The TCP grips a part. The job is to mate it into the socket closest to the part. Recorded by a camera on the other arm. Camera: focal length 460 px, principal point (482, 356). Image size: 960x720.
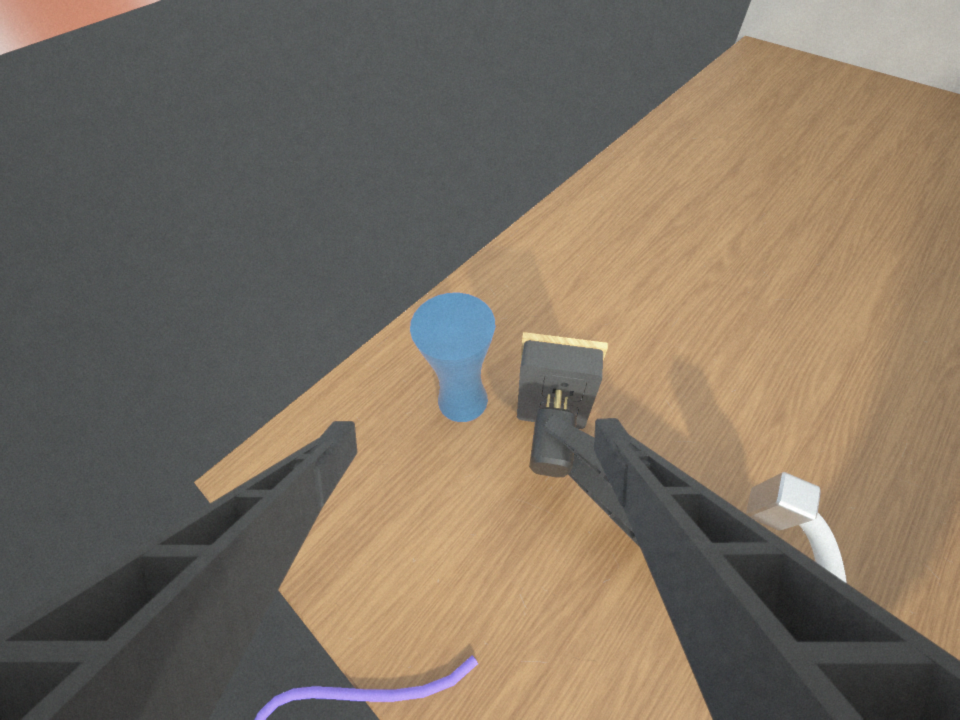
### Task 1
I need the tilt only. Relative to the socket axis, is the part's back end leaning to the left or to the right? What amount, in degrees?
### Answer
0°
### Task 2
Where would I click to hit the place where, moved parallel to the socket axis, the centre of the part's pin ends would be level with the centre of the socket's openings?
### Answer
(558, 388)
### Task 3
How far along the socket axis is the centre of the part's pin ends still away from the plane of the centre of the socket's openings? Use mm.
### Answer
5.2 mm
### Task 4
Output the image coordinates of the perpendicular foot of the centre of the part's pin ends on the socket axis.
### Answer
(563, 394)
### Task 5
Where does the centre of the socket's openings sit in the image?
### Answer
(563, 388)
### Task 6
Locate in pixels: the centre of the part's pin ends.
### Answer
(558, 394)
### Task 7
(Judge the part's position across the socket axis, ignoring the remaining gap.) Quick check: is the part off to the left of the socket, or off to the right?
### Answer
It's off to the left.
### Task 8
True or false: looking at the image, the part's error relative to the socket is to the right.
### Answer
False
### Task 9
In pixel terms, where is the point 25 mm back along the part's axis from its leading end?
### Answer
(554, 425)
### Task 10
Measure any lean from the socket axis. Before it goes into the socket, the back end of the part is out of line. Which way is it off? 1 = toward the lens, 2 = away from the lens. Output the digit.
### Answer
2
